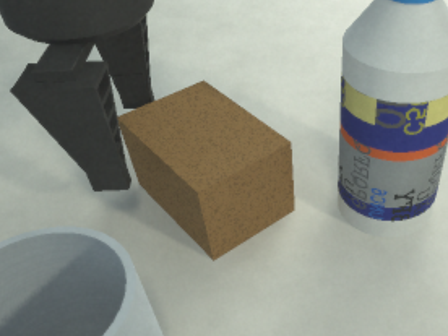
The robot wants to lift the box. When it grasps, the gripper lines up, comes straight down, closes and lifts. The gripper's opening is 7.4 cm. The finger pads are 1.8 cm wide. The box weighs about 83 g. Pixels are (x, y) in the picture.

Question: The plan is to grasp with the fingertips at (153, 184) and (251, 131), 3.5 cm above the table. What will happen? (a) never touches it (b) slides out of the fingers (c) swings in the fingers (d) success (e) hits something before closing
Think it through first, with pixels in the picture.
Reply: Way in: clear.
The fingers overlap it by 2.1 cm from their tips.
Width at the pads: 6.4 cm
Once gripped, the pads press on it head-on.
Weight: about 83 g
Center of mass: (208, 165), 0.2 cm horizontally from the middle of where it's gripped
The pads can hold that.
Answer: d
